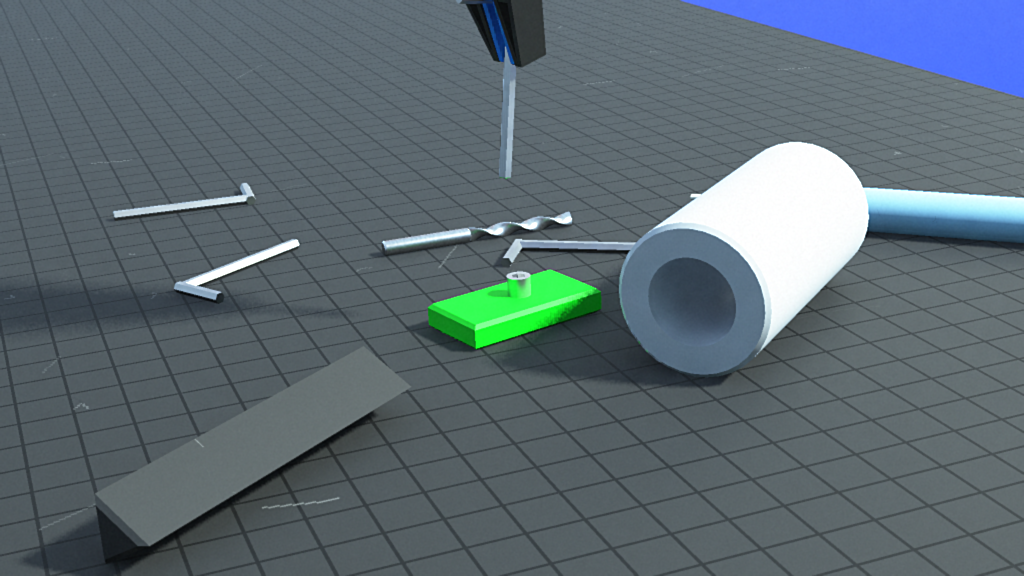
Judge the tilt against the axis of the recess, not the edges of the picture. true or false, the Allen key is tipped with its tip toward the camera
true
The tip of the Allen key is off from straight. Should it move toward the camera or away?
away
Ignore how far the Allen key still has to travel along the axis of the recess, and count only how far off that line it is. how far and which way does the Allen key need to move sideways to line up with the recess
2.0 mm right
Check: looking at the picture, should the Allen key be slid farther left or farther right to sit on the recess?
Farther right
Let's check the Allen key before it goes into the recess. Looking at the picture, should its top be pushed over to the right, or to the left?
Left
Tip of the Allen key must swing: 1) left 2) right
2
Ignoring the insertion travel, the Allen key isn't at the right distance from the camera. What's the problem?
It's too close to the camera.
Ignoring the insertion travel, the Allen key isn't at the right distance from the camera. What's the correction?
Move it farther from the camera.
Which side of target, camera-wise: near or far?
Near.
